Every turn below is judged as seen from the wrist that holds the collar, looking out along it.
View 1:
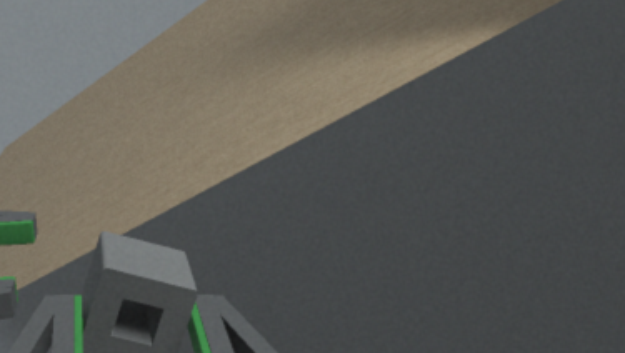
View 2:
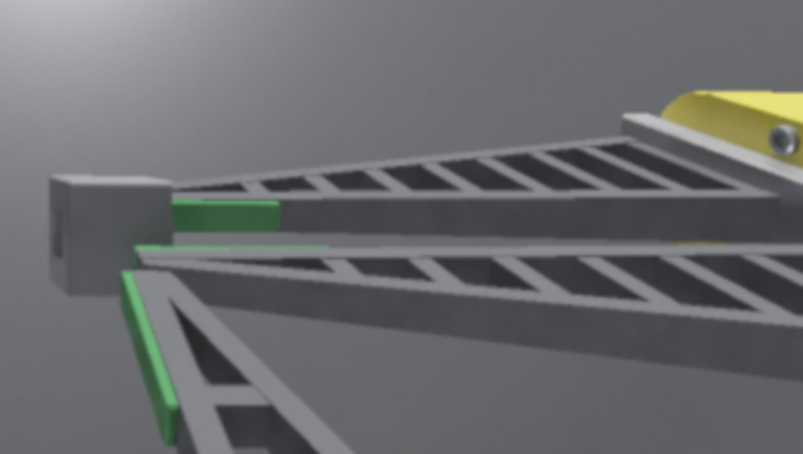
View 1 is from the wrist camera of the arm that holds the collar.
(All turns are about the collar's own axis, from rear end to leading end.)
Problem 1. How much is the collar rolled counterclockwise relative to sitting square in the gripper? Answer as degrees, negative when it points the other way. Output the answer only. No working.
-16
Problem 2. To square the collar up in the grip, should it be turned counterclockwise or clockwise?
Counterclockwise
